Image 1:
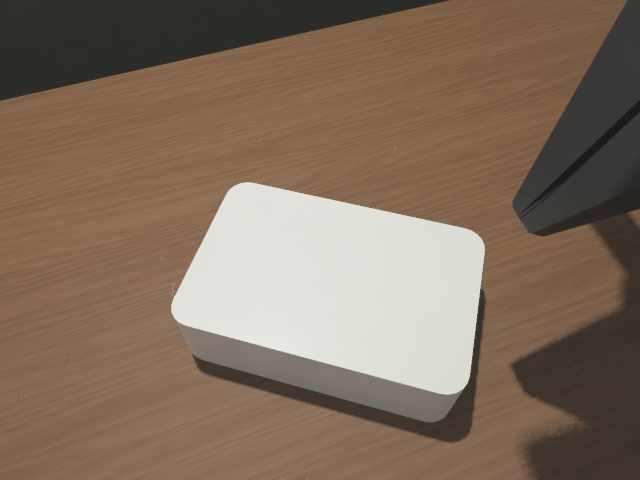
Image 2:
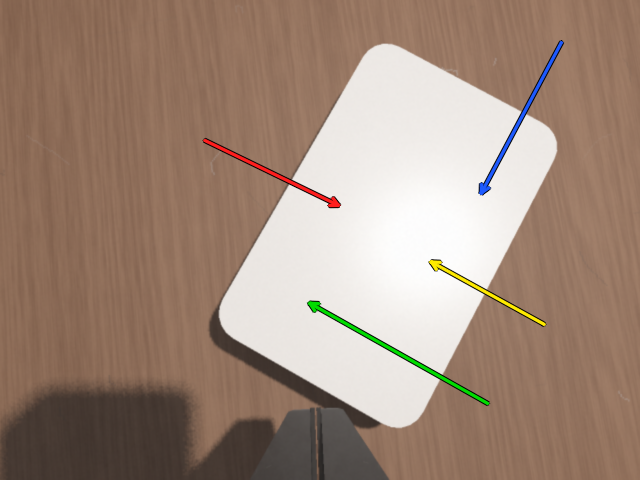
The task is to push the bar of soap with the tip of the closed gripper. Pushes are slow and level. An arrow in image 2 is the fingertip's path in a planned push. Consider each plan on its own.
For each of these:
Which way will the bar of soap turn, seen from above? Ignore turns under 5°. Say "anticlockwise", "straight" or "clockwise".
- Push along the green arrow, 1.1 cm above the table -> clockwise
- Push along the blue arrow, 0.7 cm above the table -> clockwise
